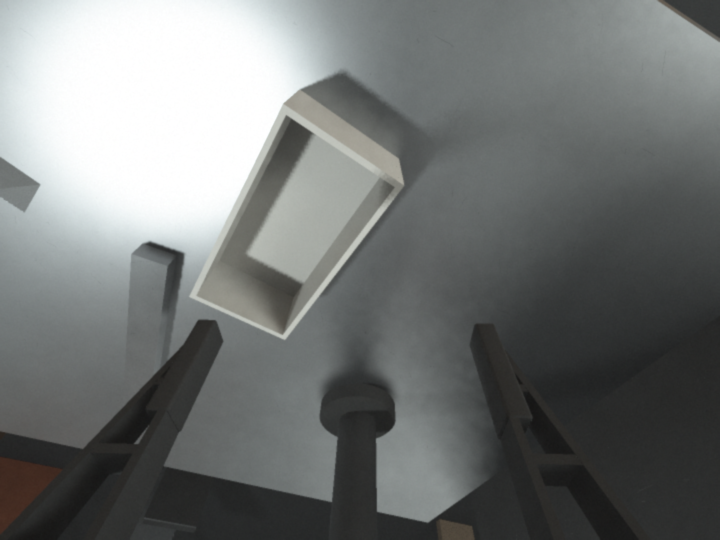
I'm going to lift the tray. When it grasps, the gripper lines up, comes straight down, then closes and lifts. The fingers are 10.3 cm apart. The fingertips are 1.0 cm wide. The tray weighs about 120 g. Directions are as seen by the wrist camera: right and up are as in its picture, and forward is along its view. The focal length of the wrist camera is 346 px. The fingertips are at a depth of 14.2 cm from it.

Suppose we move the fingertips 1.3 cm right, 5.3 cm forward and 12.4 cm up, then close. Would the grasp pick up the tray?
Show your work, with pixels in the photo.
Open fingertips: (281, 96) and (464, 95)
Their height above the table: 3.4 cm
Way in: clear.
The fingers overlap it by 1.8 cm from their tips.
They only catch its edge, so the first finger pushes it aside.
Answer: No.
